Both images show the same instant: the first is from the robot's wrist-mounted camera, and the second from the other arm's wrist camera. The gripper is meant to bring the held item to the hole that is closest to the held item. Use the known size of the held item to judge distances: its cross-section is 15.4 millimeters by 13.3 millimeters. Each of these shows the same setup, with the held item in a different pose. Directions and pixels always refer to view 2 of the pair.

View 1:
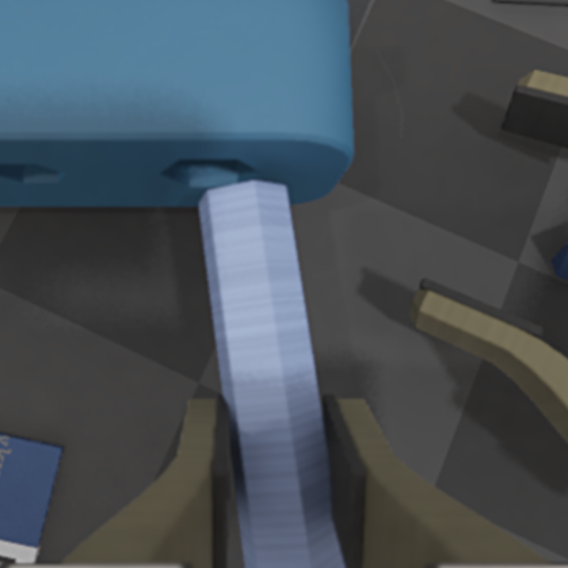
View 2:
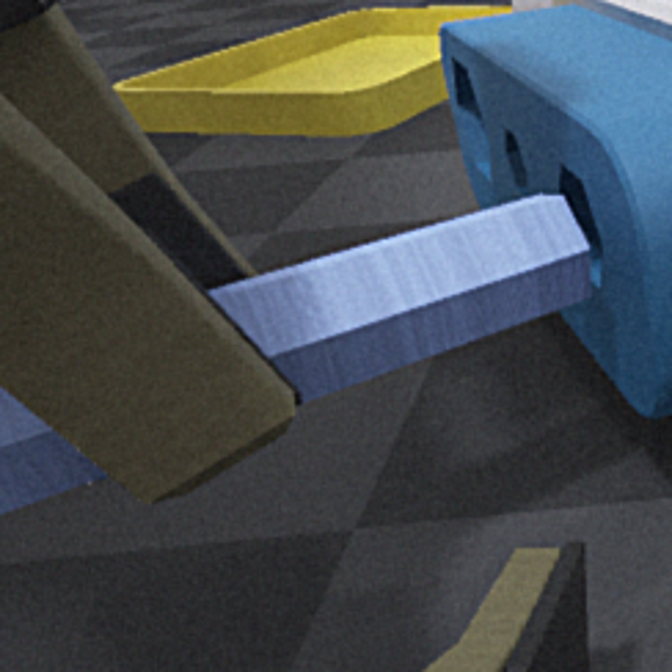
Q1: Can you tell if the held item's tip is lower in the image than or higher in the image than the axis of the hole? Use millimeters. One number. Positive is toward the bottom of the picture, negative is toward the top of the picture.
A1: 2
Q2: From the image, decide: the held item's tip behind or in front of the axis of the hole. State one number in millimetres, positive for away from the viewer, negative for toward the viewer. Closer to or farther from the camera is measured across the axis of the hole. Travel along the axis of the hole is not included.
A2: -5
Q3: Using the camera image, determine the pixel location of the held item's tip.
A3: (565, 245)
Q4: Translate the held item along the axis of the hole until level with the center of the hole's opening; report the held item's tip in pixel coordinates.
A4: (592, 237)

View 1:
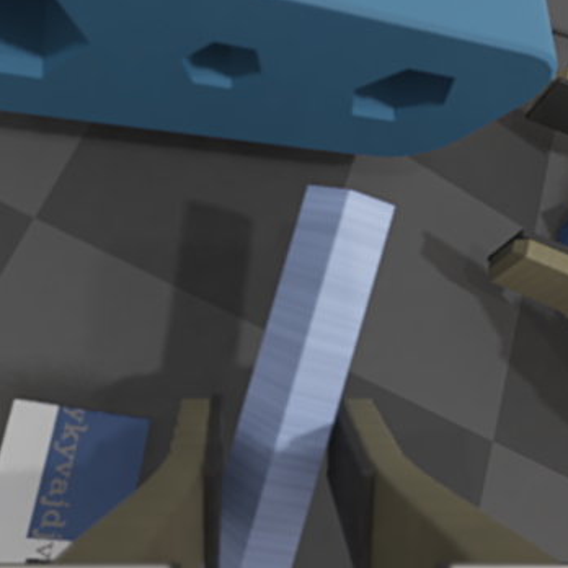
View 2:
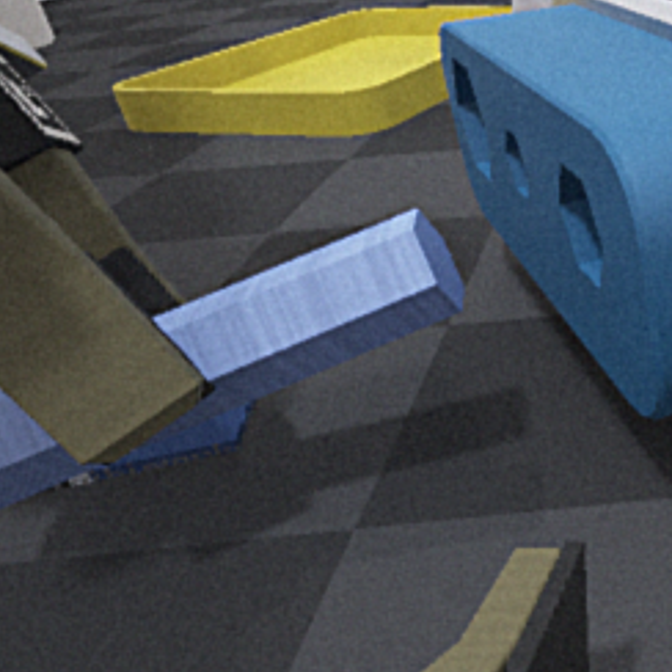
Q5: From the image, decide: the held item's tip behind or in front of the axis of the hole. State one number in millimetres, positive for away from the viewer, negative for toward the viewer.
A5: 10
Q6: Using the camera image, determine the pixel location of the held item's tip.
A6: (439, 259)
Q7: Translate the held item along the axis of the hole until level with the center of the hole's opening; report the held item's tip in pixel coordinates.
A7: (563, 228)
